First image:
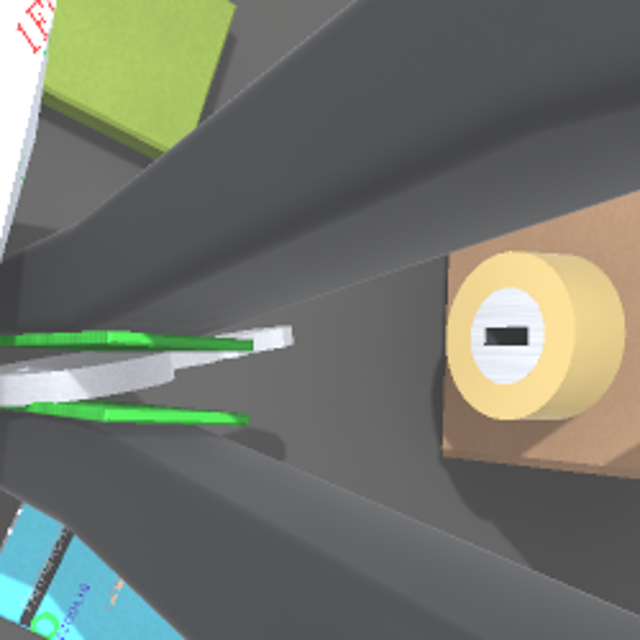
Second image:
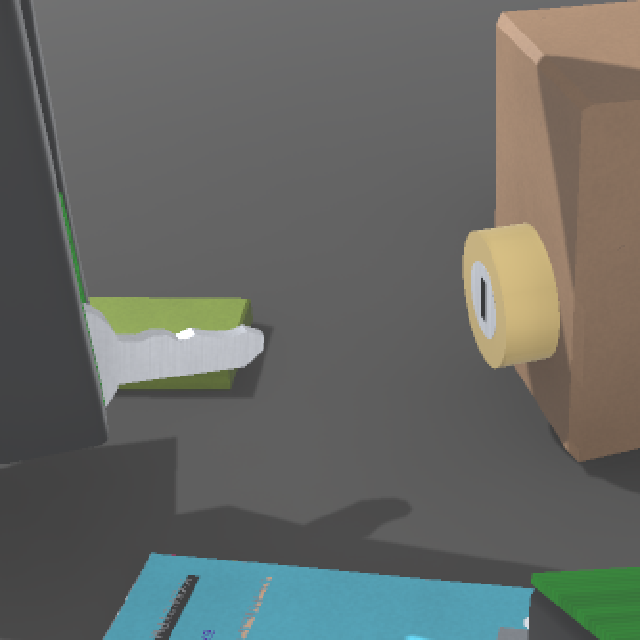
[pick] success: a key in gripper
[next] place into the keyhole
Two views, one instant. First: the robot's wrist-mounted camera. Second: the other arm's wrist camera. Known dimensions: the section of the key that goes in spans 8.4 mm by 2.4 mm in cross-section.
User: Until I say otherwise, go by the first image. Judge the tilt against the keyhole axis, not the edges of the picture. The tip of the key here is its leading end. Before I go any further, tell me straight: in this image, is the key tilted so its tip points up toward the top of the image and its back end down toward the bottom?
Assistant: Yes

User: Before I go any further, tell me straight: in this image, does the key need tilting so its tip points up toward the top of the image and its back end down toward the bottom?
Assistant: No

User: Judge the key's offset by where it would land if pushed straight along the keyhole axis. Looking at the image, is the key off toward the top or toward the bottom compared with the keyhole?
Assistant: It's off toward the bottom of the image.

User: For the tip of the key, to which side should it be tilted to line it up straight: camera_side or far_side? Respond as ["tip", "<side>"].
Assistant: ["tip", "camera_side"]
